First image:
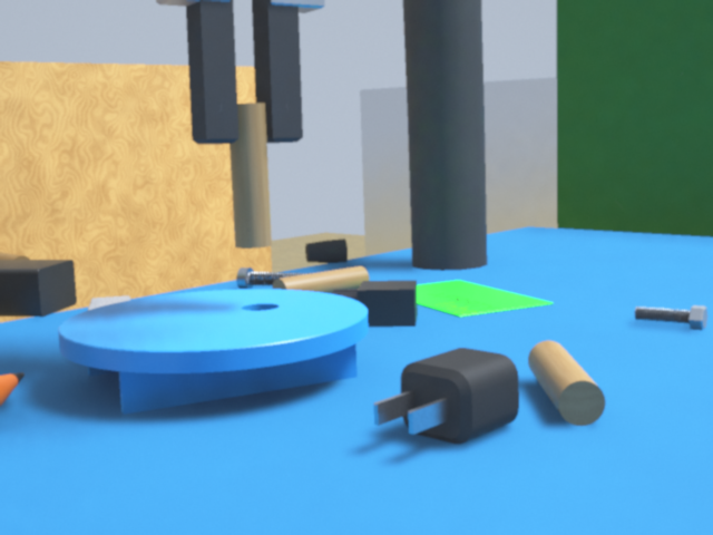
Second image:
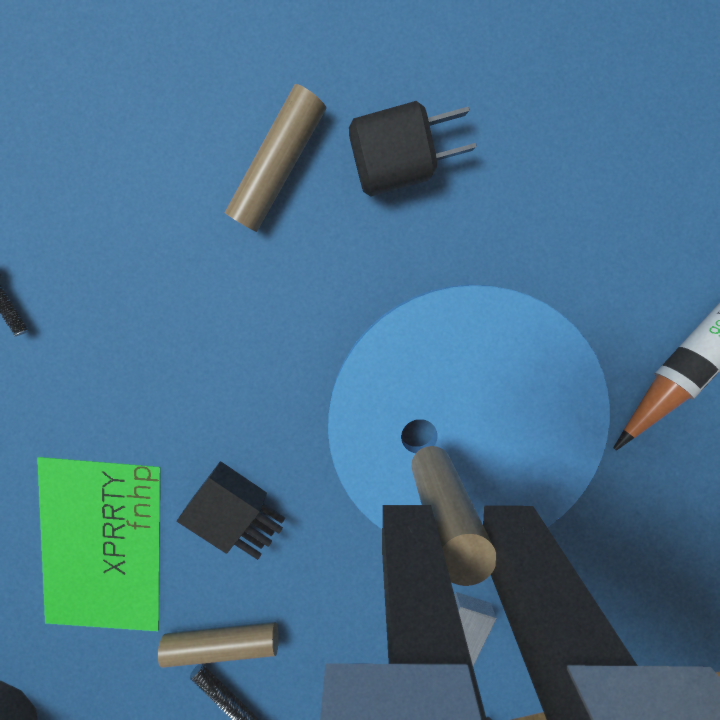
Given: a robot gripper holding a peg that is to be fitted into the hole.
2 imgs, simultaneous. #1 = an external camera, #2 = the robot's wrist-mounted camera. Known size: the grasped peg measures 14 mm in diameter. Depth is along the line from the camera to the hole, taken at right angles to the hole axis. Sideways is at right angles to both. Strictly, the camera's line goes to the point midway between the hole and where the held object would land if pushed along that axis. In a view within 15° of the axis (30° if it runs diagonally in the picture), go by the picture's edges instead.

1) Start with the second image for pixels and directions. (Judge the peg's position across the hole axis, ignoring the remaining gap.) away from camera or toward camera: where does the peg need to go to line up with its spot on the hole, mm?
toward camera, 2 mm
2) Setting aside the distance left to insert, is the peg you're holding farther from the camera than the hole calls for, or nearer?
Farther
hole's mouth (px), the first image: (260, 307)
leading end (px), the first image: (253, 245)
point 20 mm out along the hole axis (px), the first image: (257, 255)
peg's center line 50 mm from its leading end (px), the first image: (246, 112)
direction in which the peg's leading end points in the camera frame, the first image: [0.04, 0.99, 0.15]
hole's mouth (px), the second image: (419, 436)
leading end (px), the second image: (431, 464)
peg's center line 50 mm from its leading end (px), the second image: (464, 551)
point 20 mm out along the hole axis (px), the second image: (427, 457)
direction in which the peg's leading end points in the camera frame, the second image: [-0.01, -0.21, 0.98]
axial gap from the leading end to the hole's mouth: 24 mm
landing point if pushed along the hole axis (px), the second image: (421, 439)
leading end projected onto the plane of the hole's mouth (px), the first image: (256, 306)
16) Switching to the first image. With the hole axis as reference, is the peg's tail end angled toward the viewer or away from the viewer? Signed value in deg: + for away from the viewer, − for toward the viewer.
0
